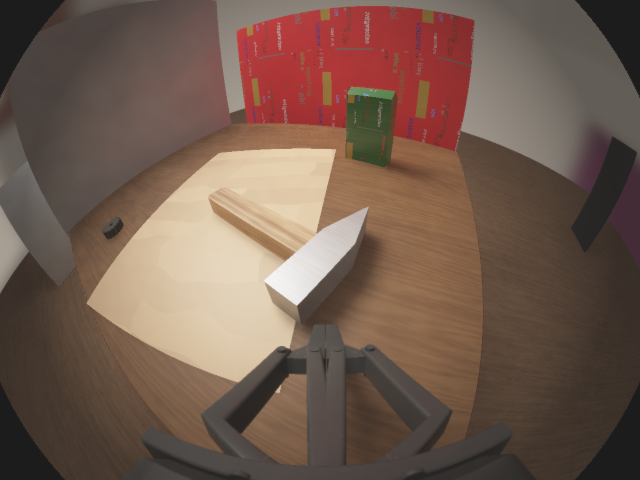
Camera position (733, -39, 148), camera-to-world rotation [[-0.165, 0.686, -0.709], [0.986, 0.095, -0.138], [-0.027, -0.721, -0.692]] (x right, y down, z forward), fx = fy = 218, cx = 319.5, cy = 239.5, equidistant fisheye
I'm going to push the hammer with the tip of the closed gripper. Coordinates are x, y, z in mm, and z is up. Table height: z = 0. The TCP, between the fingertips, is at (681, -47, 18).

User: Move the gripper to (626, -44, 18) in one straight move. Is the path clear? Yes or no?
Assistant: No
